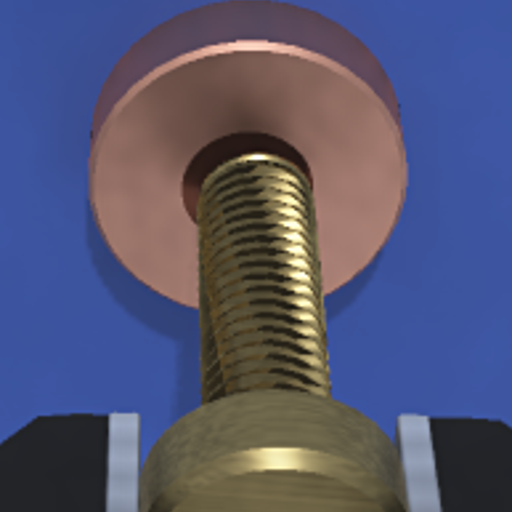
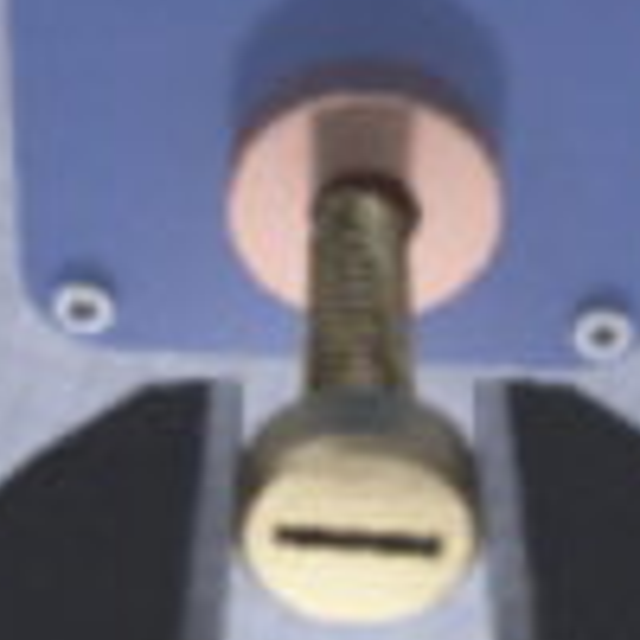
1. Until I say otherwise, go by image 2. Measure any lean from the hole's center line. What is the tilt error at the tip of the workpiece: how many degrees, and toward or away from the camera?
2.5° away from the camera
